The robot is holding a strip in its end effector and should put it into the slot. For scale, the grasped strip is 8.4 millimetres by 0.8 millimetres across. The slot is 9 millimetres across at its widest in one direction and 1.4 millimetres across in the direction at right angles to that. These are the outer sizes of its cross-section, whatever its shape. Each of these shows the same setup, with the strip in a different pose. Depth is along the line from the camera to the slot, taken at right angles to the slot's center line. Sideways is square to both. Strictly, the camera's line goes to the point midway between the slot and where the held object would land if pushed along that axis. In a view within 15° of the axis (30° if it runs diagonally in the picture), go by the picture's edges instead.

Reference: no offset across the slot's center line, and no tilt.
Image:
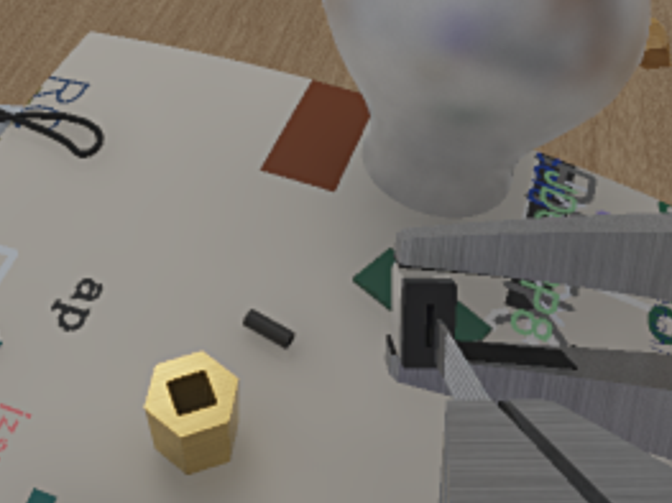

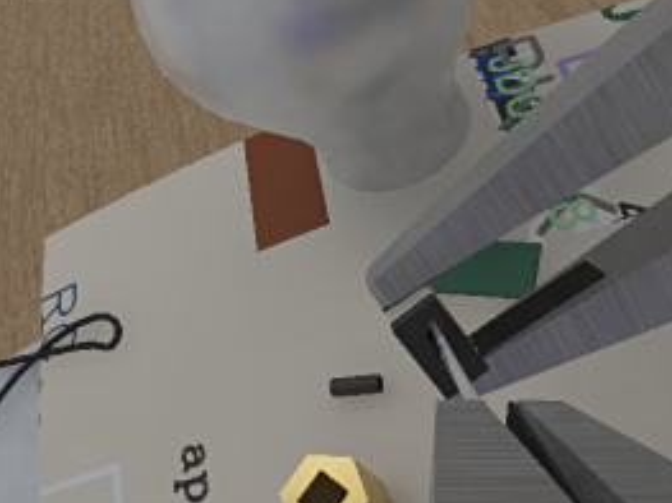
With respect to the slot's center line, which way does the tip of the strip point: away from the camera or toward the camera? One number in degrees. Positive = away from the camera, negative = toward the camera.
0
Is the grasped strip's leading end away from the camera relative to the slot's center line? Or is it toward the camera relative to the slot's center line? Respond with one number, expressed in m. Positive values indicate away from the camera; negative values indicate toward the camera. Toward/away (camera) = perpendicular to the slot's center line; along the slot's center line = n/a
-0.0020
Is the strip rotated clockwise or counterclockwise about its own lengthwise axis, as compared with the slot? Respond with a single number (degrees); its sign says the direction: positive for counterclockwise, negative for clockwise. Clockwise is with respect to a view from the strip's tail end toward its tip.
-18
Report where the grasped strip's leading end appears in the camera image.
[438, 340]
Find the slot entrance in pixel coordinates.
[441, 350]
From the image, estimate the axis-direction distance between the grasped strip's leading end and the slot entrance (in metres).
0.0002 m

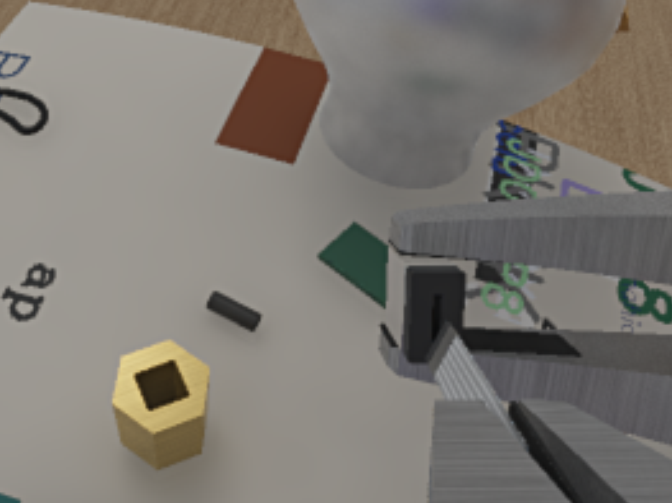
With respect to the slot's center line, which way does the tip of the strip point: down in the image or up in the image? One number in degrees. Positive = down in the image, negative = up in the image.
3
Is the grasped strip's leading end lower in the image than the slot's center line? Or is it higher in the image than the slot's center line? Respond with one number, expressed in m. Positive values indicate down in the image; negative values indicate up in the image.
0.0039
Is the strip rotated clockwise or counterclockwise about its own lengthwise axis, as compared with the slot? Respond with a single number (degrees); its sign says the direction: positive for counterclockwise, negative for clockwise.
-26
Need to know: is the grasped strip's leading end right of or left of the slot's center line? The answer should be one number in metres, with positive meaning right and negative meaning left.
-0.0001
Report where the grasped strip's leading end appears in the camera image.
[437, 340]
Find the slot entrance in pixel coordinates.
[437, 318]
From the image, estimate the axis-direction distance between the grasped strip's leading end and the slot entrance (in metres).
0.0015 m

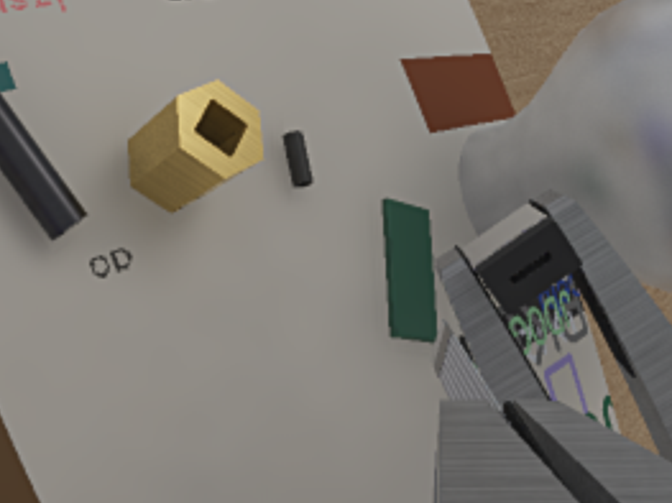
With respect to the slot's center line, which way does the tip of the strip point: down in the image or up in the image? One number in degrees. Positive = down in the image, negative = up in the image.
2
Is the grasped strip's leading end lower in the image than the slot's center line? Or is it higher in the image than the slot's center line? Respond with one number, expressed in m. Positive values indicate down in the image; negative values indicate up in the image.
0.0141
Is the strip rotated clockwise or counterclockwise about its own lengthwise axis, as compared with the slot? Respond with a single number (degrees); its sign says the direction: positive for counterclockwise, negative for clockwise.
40
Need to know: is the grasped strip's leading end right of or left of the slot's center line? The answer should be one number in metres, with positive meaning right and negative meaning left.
-0.0176
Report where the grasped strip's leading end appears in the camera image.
[437, 340]
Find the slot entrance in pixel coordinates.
[531, 268]
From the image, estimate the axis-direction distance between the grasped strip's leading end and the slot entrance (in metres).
0.0030 m
